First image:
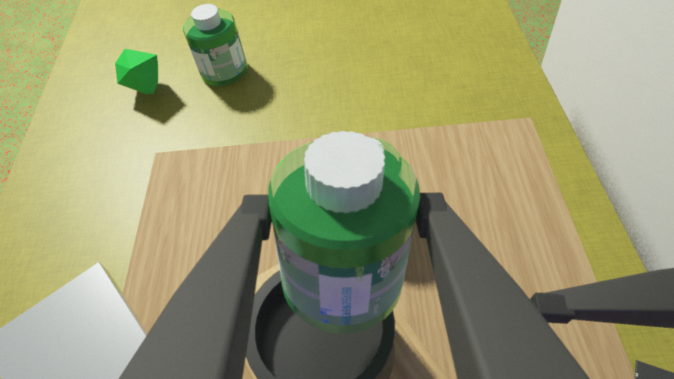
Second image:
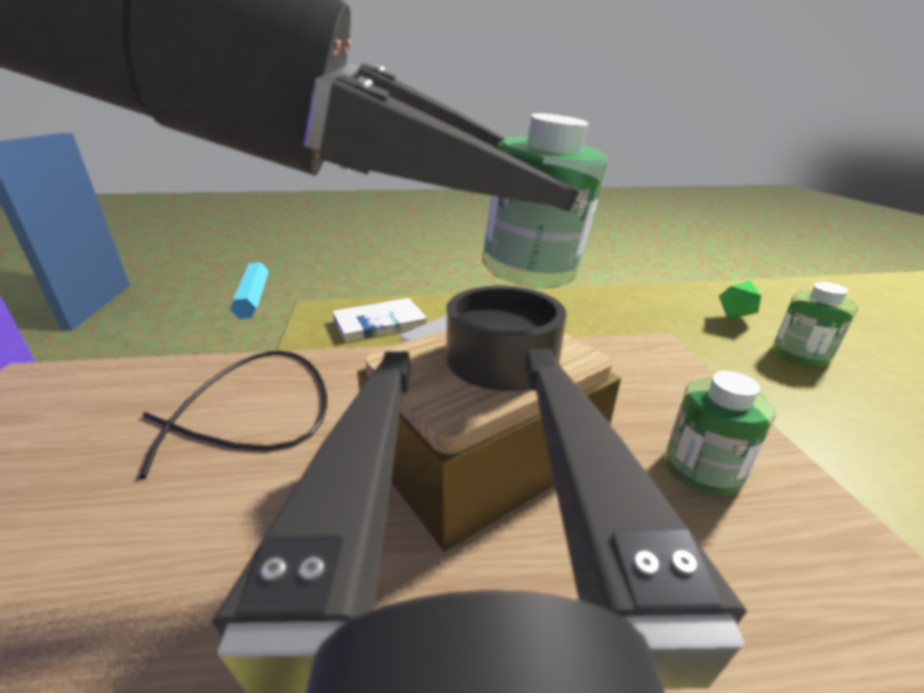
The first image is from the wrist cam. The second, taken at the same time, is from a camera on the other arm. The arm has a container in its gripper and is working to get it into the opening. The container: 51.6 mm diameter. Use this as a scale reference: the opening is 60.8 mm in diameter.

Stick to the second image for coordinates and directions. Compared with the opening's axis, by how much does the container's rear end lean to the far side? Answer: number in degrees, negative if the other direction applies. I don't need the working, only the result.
-4
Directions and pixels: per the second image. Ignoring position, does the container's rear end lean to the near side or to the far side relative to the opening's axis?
near side
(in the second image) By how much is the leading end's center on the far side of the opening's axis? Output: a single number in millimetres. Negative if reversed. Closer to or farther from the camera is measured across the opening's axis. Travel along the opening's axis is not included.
-11.7
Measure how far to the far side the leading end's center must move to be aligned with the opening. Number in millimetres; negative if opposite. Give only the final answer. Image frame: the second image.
+11.7
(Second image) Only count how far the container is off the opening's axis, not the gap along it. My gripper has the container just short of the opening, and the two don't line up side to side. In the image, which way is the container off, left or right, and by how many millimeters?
Right, 10.8 mm
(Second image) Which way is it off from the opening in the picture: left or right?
Right
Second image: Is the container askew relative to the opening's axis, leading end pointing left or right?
left
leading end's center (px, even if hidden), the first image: (342, 279)
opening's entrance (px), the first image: (318, 324)
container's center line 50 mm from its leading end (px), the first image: (343, 205)
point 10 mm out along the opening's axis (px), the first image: (315, 316)
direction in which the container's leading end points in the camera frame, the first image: [0.00, 0.67, 0.75]
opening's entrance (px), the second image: (506, 307)
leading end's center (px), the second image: (528, 268)
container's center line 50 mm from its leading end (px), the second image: (548, 172)
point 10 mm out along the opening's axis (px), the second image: (507, 292)
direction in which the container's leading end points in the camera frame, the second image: [-0.11, 0.82, 0.56]
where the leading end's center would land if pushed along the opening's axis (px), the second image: (523, 317)
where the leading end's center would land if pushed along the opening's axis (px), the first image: (347, 307)
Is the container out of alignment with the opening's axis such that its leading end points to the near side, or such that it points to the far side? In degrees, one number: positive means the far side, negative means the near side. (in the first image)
-4
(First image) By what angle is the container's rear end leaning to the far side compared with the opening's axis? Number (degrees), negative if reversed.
+4
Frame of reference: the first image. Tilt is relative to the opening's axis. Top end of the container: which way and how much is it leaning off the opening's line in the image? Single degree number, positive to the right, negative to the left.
6°
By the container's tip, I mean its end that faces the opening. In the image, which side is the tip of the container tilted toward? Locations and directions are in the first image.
Left
